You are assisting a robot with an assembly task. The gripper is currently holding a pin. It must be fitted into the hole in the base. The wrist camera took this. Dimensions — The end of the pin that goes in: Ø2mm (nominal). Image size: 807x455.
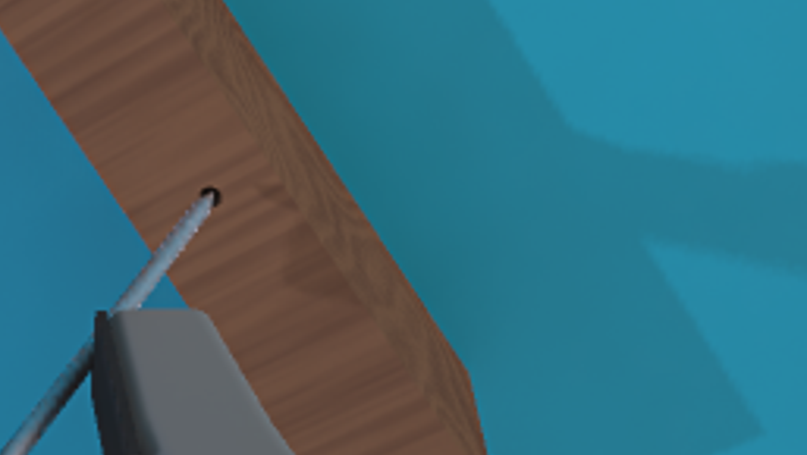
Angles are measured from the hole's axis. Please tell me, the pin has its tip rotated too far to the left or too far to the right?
Too far to the right.
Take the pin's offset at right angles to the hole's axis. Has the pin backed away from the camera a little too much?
No
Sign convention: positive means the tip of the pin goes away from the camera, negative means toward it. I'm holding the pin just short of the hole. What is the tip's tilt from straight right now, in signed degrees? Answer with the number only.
-13.2
